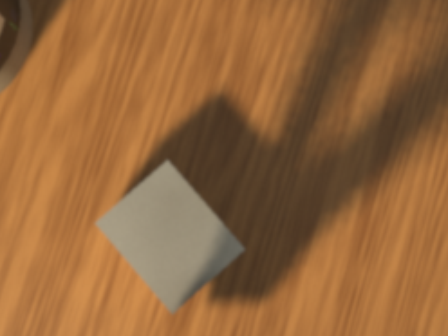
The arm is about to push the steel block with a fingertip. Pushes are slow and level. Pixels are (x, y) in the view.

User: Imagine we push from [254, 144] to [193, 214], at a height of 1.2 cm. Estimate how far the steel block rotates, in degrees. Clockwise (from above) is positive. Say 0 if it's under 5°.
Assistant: 0
